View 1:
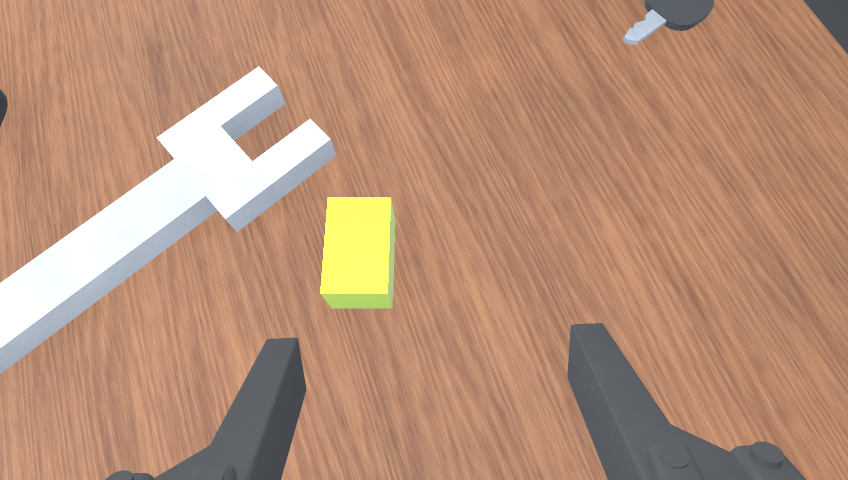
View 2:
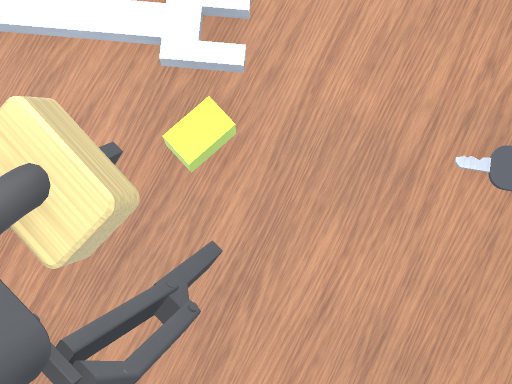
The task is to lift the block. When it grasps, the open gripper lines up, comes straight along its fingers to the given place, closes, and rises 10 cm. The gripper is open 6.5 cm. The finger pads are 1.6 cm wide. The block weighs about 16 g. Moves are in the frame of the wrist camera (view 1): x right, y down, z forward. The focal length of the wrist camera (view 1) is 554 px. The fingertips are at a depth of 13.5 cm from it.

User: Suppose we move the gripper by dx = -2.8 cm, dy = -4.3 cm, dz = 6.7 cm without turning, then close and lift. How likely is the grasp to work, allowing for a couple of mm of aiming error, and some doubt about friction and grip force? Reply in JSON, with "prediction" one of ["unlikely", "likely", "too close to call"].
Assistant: {"prediction": "likely"}

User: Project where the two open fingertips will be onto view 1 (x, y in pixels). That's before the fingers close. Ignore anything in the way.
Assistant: [266, 205] and [444, 196]

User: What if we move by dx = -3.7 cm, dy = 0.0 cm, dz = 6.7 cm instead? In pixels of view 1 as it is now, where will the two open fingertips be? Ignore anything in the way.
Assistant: [242, 323] and [420, 314]

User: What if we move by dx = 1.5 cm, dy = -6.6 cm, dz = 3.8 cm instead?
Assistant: [376, 125] and [584, 114]

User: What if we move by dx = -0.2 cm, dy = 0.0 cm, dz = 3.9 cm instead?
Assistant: [323, 337] and [530, 327]

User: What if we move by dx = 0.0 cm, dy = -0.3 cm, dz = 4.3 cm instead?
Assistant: [331, 324] and [533, 315]

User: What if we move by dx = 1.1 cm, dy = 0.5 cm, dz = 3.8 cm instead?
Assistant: [363, 352] and [571, 343]

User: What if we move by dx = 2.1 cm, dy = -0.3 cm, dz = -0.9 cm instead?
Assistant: [387, 360] and [674, 346]

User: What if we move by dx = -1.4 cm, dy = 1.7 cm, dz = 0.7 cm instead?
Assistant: [254, 424] and [508, 412]
